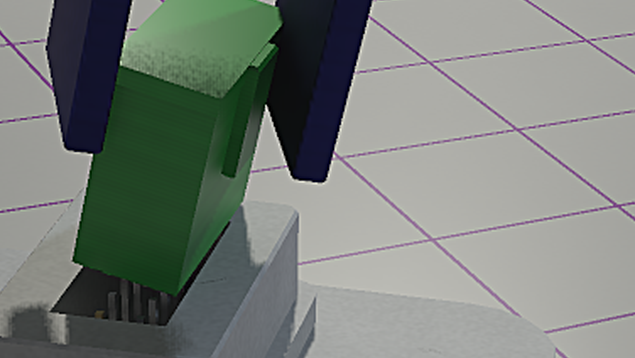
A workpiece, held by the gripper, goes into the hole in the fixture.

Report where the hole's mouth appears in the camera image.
[144, 265]
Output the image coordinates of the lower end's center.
[161, 231]
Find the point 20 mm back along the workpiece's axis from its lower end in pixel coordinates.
[198, 60]
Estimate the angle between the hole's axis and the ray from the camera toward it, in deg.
64 degrees
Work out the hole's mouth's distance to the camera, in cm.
23.5 cm
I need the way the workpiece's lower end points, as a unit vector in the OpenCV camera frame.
[-0.29, 0.82, 0.49]
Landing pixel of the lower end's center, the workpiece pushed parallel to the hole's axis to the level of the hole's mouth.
[161, 243]
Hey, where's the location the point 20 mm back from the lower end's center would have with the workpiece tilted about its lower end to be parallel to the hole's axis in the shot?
[156, 51]
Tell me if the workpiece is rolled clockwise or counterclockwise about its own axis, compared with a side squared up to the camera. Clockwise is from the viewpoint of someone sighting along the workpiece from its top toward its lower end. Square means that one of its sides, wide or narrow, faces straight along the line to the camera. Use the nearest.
Clockwise
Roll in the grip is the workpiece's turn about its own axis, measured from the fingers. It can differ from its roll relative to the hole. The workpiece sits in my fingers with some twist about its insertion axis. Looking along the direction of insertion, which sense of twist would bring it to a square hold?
Counterclockwise
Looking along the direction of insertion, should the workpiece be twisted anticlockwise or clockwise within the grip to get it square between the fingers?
anticlockwise
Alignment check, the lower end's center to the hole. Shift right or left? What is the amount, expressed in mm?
Left, 2 mm
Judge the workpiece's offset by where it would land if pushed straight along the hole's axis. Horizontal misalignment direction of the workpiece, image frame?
right
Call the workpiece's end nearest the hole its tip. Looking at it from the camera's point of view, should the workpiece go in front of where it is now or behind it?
front
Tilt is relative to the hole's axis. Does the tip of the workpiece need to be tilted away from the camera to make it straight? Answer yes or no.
no
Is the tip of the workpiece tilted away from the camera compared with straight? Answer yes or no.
yes
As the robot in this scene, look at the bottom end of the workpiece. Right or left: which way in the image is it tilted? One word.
left
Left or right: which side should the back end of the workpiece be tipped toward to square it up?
Left
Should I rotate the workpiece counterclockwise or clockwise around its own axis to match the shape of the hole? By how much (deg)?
Counterclockwise, 1 degree
